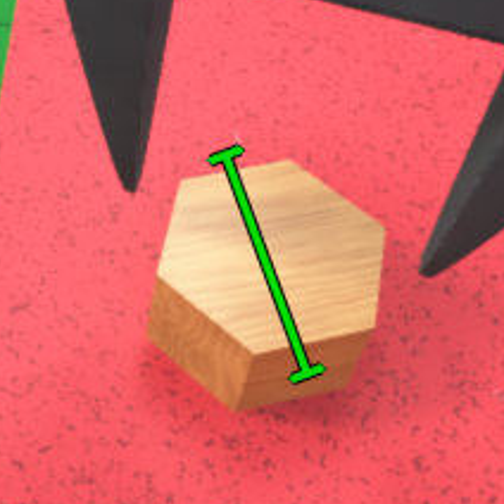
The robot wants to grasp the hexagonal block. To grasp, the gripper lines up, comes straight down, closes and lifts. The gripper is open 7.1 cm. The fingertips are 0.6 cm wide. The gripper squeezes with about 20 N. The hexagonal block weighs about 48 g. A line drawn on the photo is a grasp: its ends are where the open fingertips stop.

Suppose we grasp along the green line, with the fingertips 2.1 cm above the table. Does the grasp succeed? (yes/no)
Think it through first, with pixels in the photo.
Open fingertips: [225, 155] and [307, 373]
Way in: clear.
The fingers overlap it by 1.0 cm from their tips.
Width at the pads: 5.4 cm
Once gripped, the pads press on it head-on.
Weight: about 48 g
Center of mass: [262, 283], 0.1 cm horizontally from the middle of where it's gripped
The pads can hold that.
Answer: yes
